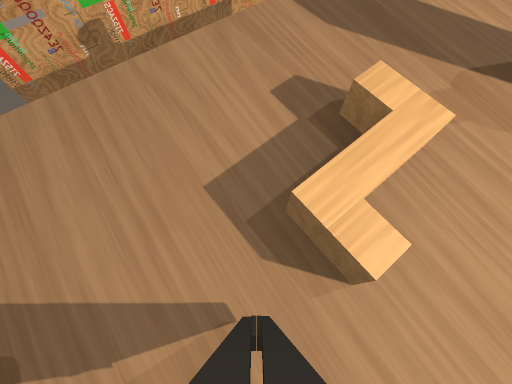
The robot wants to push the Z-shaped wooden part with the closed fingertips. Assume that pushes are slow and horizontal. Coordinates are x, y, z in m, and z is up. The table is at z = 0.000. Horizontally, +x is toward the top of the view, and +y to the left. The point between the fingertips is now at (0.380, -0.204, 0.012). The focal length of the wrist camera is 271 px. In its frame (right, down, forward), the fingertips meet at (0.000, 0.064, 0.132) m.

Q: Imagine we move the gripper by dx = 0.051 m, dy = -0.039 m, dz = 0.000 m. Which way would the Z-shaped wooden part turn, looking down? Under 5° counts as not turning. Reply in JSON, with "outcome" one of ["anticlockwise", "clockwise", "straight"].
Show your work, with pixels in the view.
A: The push goes from (256, 322) to (326, 221).
In the view, it goes mostly up.
The center of mass is at (367, 165). Projected to the push's height, it's at (364, 168).
The push's line passes through the center of mass.
Pushing up, through the center of mass, slides it with almost no turn.
Answer: {"outcome": "straight"}
